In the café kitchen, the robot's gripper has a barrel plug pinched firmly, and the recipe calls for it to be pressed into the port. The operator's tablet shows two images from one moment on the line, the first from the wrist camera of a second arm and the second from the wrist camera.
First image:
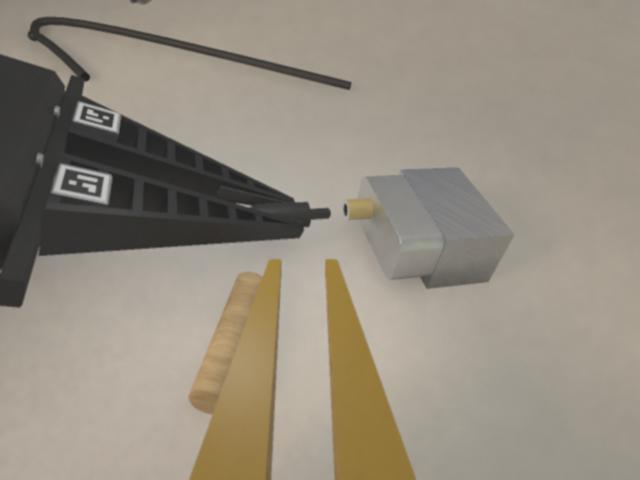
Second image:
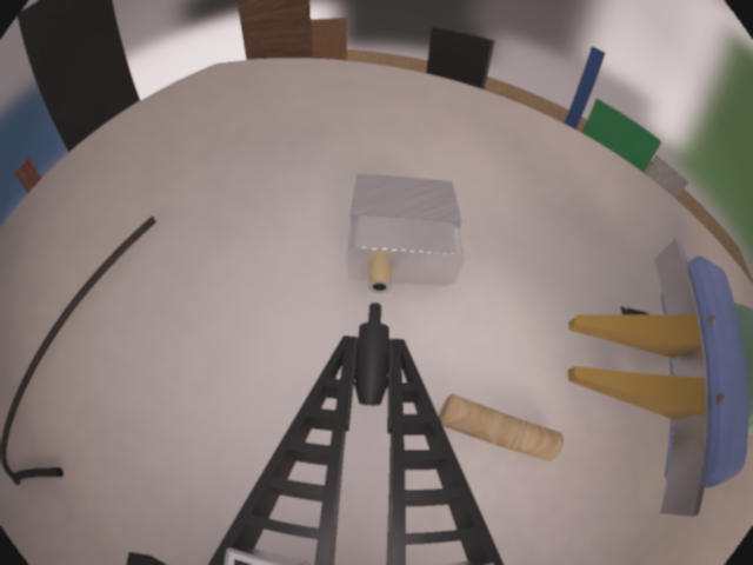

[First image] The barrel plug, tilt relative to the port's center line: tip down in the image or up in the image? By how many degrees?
0°

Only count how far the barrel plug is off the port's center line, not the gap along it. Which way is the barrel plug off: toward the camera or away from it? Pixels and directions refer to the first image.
Away from the camera, 2.5 mm.

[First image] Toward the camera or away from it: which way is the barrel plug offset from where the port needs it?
Away
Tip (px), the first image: (329, 213)
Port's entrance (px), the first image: (345, 209)
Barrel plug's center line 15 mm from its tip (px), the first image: (299, 214)
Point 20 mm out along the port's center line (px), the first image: (305, 212)
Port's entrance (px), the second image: (379, 287)
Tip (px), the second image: (375, 304)
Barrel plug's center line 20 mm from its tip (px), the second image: (372, 349)
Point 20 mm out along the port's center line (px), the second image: (377, 329)
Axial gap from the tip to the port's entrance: 7.3 mm
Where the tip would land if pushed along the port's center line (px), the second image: (376, 289)
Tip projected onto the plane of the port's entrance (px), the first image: (344, 212)

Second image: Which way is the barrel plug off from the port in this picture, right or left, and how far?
Left, 1.3 mm

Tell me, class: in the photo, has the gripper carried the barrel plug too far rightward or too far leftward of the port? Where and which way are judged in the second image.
It has carried it too far leftward.
